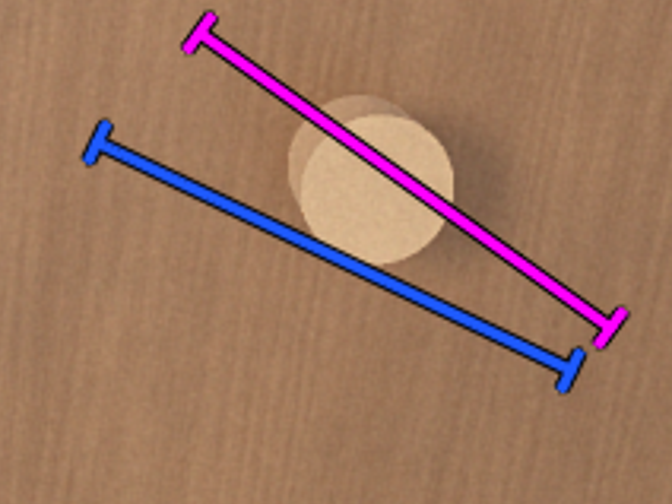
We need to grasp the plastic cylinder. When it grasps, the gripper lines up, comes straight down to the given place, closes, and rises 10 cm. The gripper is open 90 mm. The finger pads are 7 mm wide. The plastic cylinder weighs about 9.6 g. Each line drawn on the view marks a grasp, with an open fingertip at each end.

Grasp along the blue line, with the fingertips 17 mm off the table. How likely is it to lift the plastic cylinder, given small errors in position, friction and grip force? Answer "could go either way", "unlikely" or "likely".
unlikely
